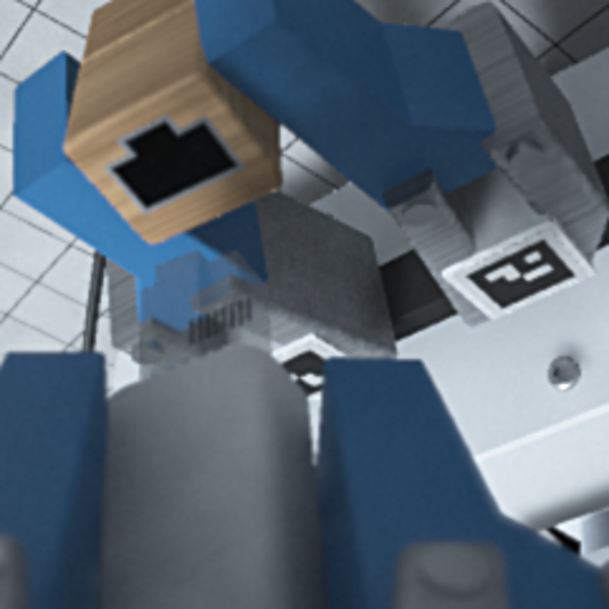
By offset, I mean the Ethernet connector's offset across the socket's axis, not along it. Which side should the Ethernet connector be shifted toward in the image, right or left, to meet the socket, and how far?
Left, 3.8 mm

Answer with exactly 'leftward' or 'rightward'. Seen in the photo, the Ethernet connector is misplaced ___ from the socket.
rightward

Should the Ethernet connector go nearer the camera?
Yes

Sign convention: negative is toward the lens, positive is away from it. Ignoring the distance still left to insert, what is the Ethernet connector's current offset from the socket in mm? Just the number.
7.8

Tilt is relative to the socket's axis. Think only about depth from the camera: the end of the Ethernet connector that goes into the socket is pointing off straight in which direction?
Toward the camera

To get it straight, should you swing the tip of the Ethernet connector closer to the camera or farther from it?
farther

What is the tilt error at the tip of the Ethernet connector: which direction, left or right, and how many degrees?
Left, 3°

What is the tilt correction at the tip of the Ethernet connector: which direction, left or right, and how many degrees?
Right, 3°

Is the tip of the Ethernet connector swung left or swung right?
It's swung left.
